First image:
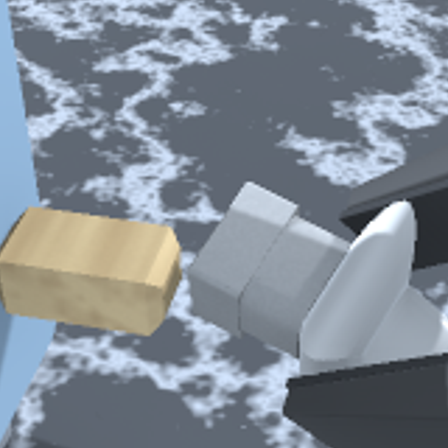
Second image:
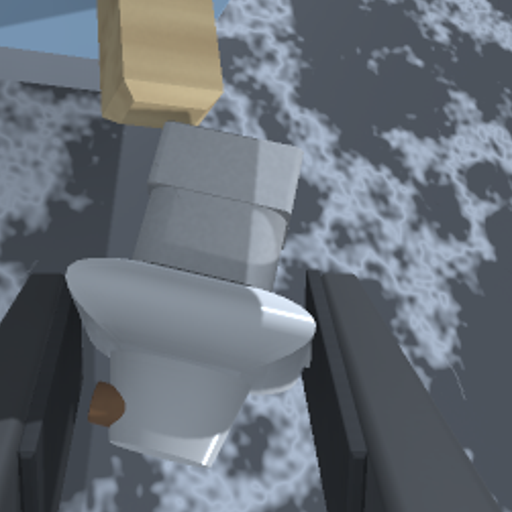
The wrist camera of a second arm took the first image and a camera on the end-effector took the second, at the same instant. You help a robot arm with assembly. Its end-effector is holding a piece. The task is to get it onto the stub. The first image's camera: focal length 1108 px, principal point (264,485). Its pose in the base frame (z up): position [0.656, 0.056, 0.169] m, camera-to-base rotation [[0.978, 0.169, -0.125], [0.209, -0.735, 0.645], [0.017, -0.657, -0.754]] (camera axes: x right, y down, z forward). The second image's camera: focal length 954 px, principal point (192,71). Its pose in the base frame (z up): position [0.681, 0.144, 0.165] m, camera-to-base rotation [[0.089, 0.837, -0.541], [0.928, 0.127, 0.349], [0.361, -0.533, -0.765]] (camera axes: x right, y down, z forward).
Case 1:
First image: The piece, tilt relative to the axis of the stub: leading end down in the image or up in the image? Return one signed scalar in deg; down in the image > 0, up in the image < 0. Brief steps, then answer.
Leading end at (220,248)
30 mm back along its center line: (385,333)
If it were straight, that would be at (406,276)
The difference has a component of 59.4 px down in the image
At about 6.53 px/mm, that's 59.4 / 6.53 = 9.1 mm
Its rear end leans asin(9.1 / 30) = 18° that way, so its leading end points up in the image
So: -18

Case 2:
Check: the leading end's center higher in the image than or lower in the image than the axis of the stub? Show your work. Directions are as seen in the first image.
Leading end at (220,248), stub at (172,282)
Gap along the axis ≈ 5.2 mm
Pushed straight on, it lands at (188,244)
Its miss has a component of 40.5 px up in the image
Scale that way ≈ 6.46 px/mm
Offset = 40.5 / 6.46 = 6.3 mm
So: higher

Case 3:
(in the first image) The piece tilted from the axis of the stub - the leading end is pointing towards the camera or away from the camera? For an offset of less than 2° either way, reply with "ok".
away

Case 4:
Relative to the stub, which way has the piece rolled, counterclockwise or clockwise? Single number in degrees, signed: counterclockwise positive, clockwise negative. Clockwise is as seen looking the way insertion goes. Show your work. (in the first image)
Across its leading end, its midline runs from (189,294) to (250,204)
Matched to the stub, that would run from (189,280) to (248,219)
So it's rolled about 22° counterclockwise
So: 22

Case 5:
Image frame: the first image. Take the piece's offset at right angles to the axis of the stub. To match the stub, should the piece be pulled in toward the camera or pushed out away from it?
Pulled in

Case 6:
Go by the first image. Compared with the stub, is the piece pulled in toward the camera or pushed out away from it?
Pushed out
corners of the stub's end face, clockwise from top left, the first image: (180,246), (181,278), (164,319), (162,287)
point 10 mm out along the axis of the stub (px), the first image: (235,292)
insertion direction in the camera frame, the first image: [-0.98, -0.17, 0.12]
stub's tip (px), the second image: (163,116)
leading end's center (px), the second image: (232,156)
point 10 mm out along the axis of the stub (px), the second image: (168,182)
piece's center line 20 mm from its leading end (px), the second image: (198,294)
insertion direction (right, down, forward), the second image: [-0.09, -0.84, 0.54]
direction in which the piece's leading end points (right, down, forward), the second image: [0.24, -0.84, 0.49]
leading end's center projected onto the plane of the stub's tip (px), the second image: (228,123)

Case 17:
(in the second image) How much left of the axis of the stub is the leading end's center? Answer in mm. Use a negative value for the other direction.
-8.9

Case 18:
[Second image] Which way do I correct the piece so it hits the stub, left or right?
left
